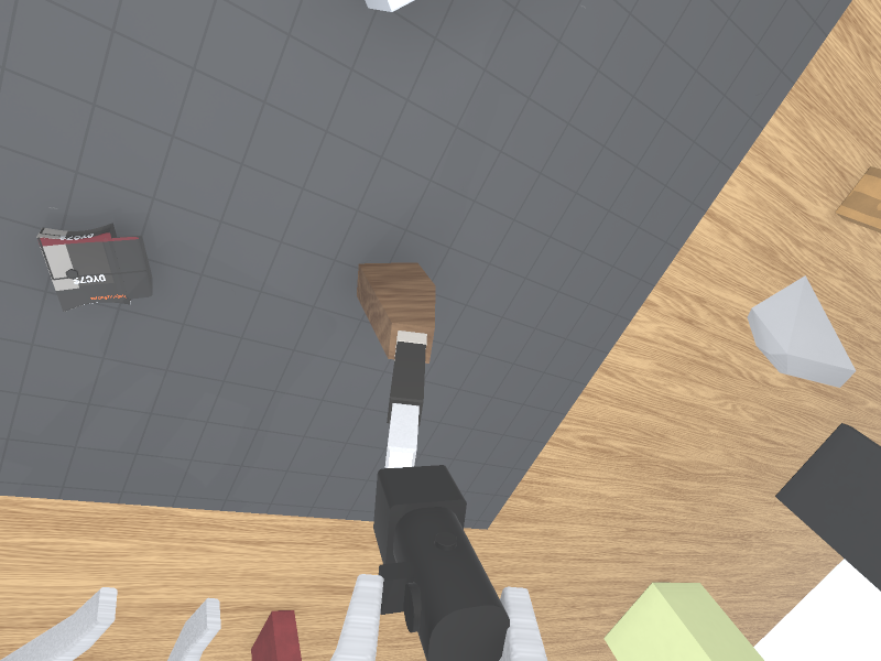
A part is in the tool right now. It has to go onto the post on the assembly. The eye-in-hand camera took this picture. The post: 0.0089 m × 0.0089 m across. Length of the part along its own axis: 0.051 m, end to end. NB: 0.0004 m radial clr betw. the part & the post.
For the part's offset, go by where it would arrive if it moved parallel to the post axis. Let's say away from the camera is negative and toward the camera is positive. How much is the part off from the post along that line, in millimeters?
-1 mm
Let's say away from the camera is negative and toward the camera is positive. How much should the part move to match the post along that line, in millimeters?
+1 mm
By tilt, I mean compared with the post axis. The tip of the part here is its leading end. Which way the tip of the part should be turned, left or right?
It should be turned to the right.
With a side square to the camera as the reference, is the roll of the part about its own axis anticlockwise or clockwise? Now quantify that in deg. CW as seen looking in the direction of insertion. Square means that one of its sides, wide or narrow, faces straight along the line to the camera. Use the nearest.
clockwise, 24°
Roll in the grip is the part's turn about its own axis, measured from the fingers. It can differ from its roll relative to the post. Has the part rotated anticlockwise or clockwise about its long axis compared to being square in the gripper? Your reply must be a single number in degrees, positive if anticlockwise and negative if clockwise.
+2
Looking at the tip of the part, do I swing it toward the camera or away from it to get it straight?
Toward
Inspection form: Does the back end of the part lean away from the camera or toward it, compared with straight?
The back end leans 14° toward the camera.
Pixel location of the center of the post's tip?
(400,460)
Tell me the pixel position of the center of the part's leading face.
(410,497)
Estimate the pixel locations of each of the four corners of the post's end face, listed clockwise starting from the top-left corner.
(390,451), (412,453), (410,470), (388,468)
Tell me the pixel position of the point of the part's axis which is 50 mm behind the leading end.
(467,638)
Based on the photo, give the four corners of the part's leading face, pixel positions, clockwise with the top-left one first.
(377,468), (447,464), (440,525), (372,531)
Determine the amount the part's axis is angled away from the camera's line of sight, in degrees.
36°
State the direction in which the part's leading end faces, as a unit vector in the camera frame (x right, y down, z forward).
[-0.28, -0.28, 0.92]
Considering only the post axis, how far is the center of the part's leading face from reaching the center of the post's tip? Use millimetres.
14 mm
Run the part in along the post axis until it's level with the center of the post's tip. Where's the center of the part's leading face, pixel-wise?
(412,463)
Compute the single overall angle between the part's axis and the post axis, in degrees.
21°
